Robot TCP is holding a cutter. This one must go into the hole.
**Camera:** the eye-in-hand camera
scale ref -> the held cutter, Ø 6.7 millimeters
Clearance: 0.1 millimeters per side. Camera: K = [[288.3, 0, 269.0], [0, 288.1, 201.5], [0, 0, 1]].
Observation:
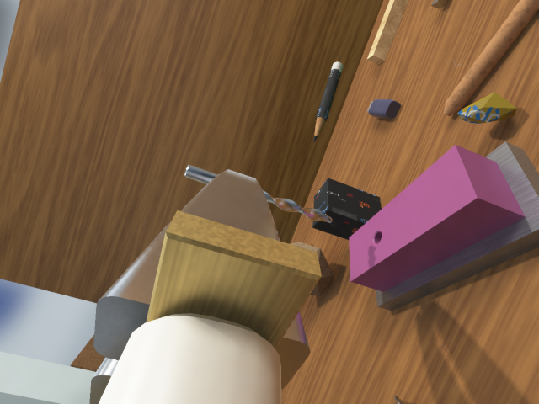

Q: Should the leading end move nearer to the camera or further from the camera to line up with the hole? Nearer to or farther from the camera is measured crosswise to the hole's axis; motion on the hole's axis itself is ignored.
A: nearer

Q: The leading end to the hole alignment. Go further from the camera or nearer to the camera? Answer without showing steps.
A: nearer

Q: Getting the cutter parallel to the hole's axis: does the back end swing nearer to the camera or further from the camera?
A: further
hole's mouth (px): (377, 237)
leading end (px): (329, 220)
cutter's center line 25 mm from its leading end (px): (288, 205)
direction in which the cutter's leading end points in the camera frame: [0.92, 0.32, 0.21]
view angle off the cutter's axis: 65°
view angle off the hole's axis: 59°
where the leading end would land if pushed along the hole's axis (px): (372, 234)
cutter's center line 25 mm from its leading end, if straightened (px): (287, 205)
